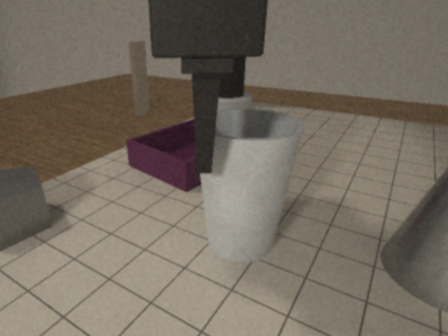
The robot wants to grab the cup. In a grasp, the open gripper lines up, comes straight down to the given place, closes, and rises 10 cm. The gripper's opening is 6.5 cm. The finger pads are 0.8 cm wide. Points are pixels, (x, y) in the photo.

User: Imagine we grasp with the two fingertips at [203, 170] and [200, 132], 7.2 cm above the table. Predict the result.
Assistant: It slips out as the fingers close.
